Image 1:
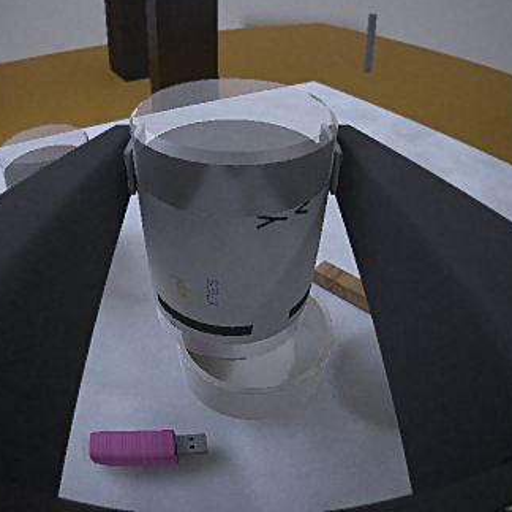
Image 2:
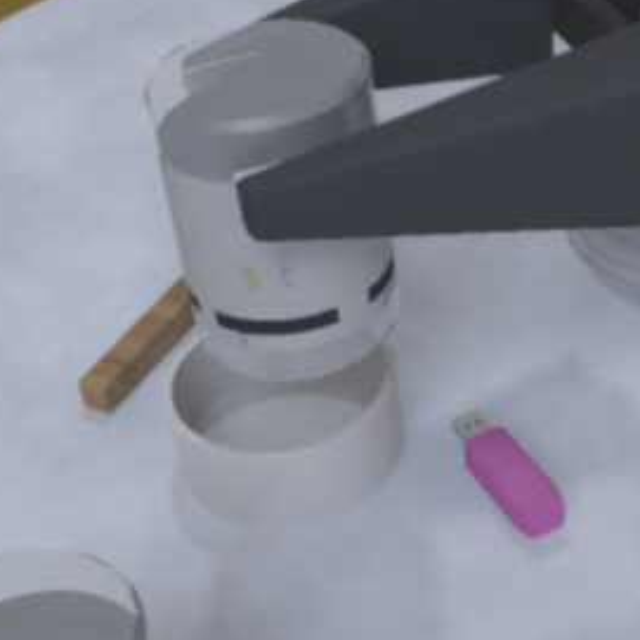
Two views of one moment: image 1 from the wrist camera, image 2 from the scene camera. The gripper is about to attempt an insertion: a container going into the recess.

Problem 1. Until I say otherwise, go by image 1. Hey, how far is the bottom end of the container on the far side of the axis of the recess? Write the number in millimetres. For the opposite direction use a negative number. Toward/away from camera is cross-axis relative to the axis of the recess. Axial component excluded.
-7.8

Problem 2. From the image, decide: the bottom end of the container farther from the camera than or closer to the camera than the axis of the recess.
Closer

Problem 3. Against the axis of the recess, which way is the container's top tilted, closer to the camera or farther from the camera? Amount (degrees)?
0 degrees
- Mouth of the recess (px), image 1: (255, 325)
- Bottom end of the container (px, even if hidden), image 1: (231, 301)
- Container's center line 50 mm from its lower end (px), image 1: (232, 189)
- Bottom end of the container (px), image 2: (299, 320)
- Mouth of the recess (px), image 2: (278, 374)
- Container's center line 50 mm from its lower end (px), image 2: (271, 160)
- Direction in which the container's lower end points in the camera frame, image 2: [0.11, 0.79, 0.60]
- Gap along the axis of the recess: 24.8 mm
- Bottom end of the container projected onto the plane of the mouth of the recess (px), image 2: (311, 389)
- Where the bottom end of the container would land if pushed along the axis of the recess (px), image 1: (230, 338)

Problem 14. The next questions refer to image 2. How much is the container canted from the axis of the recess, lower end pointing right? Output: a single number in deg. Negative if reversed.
0

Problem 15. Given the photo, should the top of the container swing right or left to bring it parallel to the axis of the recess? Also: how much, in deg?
0 degrees

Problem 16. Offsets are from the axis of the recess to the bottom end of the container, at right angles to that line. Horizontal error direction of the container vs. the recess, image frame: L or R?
R

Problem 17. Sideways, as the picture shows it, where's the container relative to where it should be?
Too far right
